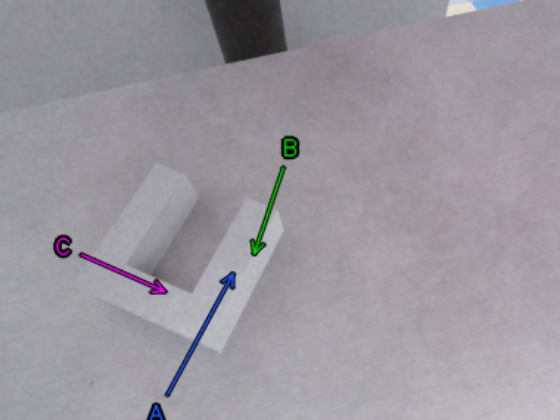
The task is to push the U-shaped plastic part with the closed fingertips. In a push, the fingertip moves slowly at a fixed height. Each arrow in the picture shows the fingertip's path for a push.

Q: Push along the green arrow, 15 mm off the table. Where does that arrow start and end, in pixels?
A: From (283, 167) to (254, 253)

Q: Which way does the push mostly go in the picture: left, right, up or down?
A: down

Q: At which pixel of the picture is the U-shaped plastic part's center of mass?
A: (181, 264)

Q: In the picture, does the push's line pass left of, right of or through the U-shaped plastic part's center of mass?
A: Right of it

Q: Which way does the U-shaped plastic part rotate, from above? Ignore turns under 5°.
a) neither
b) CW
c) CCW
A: b
